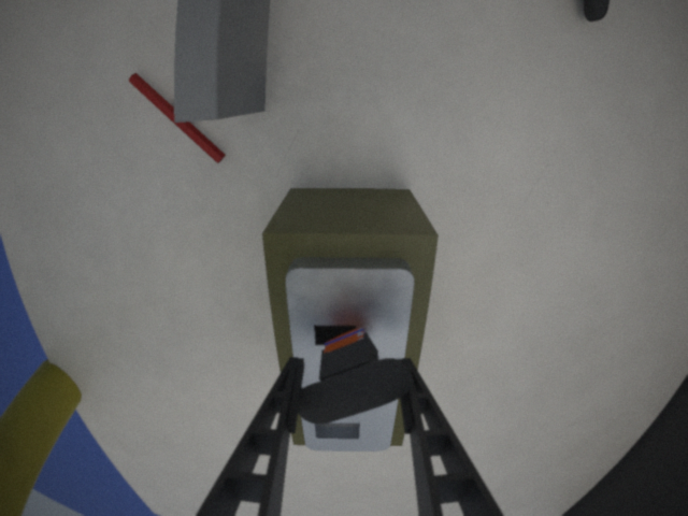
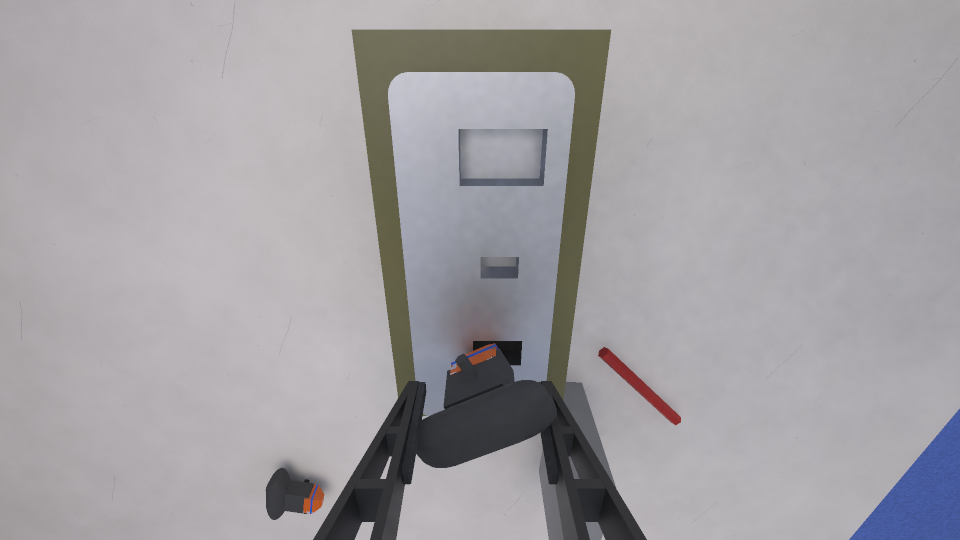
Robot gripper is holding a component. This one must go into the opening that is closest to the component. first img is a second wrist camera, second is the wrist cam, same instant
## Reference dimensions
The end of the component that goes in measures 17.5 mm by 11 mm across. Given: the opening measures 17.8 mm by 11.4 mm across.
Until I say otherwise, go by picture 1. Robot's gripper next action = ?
Twist the component 28.2 degrees clockwise, as seen from its rear end. Shift the component 6 mm left. Then guide it straight in.
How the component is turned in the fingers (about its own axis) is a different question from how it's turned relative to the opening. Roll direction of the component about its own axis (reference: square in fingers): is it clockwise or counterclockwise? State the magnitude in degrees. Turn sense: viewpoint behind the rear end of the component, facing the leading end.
Counterclockwise, 28.2 degrees
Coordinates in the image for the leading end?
x=349, y=336
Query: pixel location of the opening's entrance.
x=335, y=335
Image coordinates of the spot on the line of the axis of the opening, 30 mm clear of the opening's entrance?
x=332, y=387
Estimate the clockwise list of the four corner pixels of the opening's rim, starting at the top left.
x=313, y=324, x=356, y=325, x=355, y=345, x=315, y=345
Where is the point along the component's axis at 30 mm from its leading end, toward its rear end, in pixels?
x=349, y=388
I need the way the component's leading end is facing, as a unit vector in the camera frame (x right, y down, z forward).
[0.00, -0.45, 0.89]
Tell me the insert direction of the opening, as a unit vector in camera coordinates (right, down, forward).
[0.00, -0.45, 0.89]
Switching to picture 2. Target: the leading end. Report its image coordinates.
x=480, y=354
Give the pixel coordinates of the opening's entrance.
x=497, y=353
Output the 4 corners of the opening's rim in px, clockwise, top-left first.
x=473, y=340, x=522, y=340, x=520, y=365, x=473, y=365
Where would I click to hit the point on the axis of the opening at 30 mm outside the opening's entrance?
x=501, y=417
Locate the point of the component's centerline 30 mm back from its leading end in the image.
x=480, y=418
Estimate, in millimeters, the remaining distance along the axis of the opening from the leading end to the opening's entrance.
0 mm
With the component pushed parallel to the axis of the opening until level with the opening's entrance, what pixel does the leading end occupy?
x=480, y=353
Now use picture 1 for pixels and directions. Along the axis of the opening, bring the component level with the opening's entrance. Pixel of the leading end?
x=349, y=336
